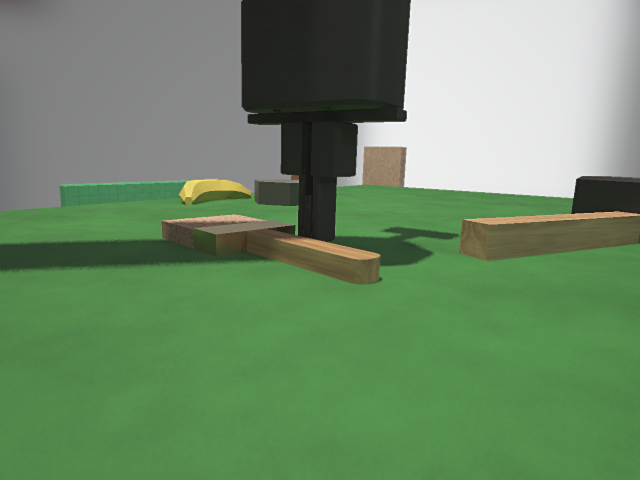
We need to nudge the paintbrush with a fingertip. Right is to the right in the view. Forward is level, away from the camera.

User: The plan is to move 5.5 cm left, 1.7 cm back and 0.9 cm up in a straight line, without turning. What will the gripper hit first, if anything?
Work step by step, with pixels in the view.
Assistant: Path of the gripper's tip: (316, 241) to (224, 228)
Height above the table: 0.5 cm to 1.4 cm
After 1.0 cm, a finger hits the paintbrush at (282, 232).
Answer: The paintbrush
